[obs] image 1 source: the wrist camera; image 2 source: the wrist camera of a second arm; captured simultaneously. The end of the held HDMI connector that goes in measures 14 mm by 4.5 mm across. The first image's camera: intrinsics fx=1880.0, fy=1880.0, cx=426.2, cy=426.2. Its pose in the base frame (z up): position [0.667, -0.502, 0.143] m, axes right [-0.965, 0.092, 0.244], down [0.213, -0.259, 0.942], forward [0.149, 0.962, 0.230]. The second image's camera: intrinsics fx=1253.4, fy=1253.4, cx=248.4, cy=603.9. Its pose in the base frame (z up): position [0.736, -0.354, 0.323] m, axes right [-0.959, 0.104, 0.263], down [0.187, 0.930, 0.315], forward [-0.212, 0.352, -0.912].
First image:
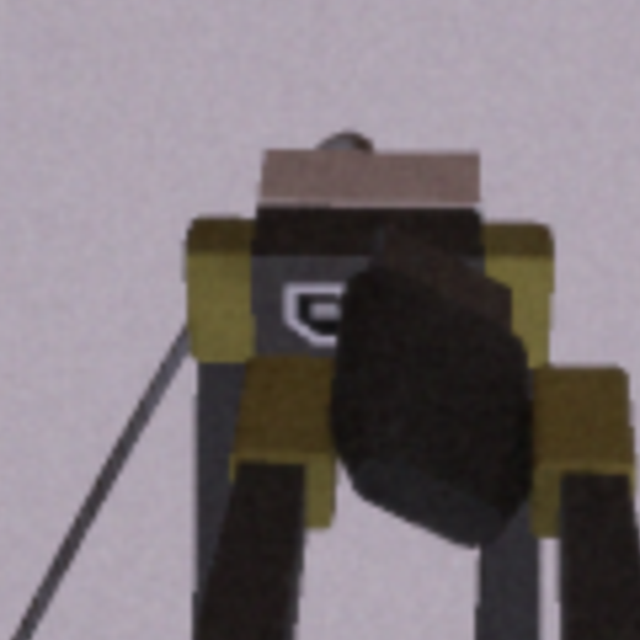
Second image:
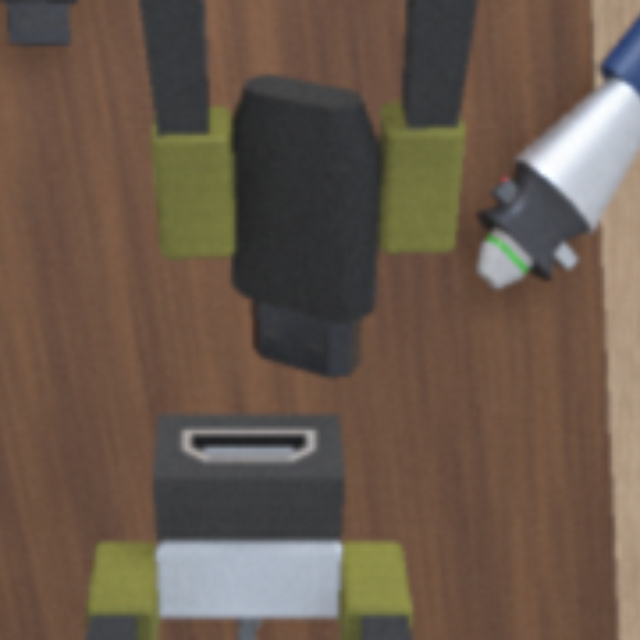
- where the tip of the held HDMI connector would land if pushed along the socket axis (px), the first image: (436, 236)
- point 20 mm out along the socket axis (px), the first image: (362, 432)
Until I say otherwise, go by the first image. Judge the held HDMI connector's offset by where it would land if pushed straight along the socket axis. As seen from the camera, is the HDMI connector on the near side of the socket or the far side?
near
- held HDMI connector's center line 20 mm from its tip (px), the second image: (302, 212)
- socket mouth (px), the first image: (367, 315)
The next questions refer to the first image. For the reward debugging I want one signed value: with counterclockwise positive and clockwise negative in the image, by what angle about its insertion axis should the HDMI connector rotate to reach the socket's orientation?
30.3°
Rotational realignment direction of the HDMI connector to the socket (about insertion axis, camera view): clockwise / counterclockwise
counterclockwise
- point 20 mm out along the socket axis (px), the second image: (248, 298)
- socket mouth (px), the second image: (248, 445)
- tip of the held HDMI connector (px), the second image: (302, 360)
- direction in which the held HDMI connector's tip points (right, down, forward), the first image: [0.02, -0.62, 0.78]
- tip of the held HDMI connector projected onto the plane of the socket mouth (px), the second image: (300, 404)
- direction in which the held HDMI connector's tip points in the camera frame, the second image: [0.03, 0.72, 0.70]
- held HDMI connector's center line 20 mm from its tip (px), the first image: (432, 398)
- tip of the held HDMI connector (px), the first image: (436, 270)
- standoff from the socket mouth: 0.64 cm
